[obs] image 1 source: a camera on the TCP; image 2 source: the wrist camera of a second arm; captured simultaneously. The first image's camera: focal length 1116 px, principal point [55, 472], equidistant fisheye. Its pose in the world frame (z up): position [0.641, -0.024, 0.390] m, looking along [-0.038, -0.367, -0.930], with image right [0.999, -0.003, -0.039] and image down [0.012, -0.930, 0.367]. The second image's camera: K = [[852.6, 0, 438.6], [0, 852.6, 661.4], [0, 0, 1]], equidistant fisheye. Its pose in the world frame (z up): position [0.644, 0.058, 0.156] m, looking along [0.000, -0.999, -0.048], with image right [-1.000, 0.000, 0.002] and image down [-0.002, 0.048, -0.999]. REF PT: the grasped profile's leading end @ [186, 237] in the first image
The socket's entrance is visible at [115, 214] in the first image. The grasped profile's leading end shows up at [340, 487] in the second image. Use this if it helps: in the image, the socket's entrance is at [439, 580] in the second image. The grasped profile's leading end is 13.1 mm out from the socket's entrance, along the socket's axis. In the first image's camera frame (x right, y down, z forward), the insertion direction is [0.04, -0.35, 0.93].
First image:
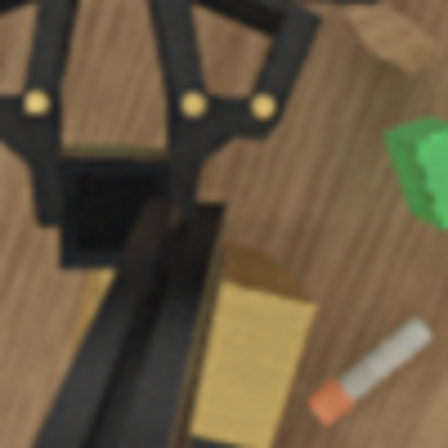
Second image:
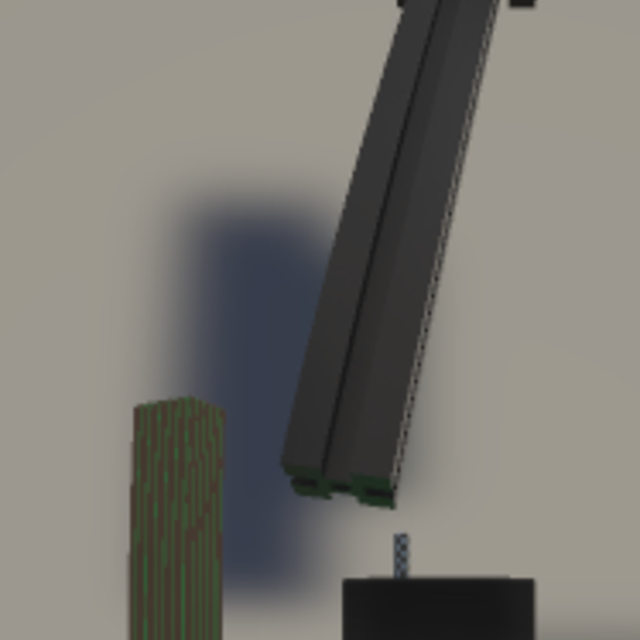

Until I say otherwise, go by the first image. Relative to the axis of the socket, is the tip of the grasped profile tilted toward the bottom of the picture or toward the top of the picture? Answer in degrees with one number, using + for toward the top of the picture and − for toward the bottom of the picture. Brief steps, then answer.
Tip at [186, 237]
50 mm back along its center line: [155, 334]
If it were straight, that would be at [211, 287]
The difference has a component of 50.4 px toward the bottom of the picture
At about 6.42 px/mm, that's 50.4 / 6.42 = 7.9 mm
Its rear end leans asin(7.9 / 50) = 9° that way, so its tip points toward the top of the picture
Answer: 9
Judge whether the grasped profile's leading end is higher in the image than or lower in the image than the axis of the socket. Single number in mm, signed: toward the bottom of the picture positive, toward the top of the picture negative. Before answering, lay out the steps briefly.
Tip at [186, 237], socket at [115, 214]
Gap along the axis ≈ 13.1 mm
Pushed straight in, it lands at [181, 227]
Its miss has a component of 11.9 px toward the bottom of the picture
Scale that way ≈ 4.8 px/mm
Offset = 11.9 / 4.8 = 2.5 mm
Answer: 2.5
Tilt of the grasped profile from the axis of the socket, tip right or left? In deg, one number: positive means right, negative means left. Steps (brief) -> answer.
Tip at [186, 237]
50 mm back along its center line: [155, 334]
If it were straight, that would be at [211, 287]
The difference has a component of 54.5 px left
At about 6.56 px/mm, that's 54.5 / 6.56 = 8.3 mm
Its rear end leans asin(8.3 / 50) = 10° that way, so its tip points right
Answer: 10
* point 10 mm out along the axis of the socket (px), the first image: [116, 221]
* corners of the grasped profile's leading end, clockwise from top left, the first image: [148, 198], [226, 202], [223, 275], [147, 271]
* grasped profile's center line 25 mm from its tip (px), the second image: [374, 329]
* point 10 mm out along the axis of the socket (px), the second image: [439, 506]
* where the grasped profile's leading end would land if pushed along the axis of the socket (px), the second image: [340, 581]
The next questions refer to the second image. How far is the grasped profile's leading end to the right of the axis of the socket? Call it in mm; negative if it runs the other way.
-13.5
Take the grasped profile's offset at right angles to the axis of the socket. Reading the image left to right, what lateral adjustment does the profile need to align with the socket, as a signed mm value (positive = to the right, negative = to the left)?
+13.5 mm
